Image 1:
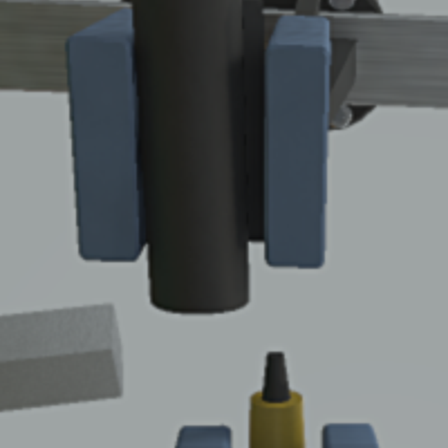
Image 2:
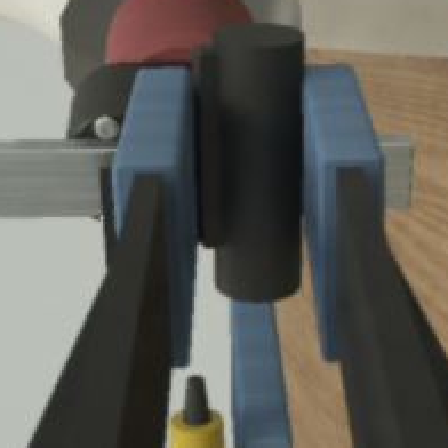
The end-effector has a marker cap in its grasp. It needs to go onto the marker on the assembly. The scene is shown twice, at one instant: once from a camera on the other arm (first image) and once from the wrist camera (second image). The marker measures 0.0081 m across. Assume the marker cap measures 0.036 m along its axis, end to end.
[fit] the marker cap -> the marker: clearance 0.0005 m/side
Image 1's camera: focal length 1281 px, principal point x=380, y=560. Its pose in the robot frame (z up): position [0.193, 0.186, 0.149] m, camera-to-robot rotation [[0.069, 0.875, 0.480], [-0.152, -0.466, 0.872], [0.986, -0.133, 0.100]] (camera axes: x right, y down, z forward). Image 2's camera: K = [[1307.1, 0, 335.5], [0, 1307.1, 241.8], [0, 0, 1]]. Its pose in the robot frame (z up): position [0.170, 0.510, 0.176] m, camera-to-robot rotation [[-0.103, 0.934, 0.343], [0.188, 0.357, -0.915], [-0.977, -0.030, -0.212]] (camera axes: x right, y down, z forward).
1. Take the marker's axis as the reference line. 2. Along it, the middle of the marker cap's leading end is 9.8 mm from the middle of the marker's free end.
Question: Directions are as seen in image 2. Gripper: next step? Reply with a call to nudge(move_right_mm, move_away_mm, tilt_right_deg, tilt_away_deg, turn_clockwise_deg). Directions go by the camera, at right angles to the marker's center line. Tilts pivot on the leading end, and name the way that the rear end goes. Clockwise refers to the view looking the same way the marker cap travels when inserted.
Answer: nudge(-8.8, -9.3, 0, 3, 0)
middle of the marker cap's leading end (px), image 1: x=200, y=302
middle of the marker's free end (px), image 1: x=275, y=354
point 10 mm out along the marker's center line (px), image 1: x=273, y=280
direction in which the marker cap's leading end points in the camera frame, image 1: [-0.02, 0.90, 0.43]
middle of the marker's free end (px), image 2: x=195, y=378
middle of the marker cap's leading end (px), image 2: x=258, y=284
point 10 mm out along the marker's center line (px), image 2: x=194, y=311
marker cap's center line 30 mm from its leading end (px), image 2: x=257, y=78
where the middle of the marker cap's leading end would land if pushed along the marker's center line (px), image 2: x=258, y=347
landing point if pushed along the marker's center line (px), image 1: x=204, y=377

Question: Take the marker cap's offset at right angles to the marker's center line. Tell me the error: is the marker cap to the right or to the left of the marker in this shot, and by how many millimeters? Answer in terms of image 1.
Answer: To the left, 9.3 millimeters

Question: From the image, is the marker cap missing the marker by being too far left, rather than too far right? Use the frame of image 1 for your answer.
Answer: Yes
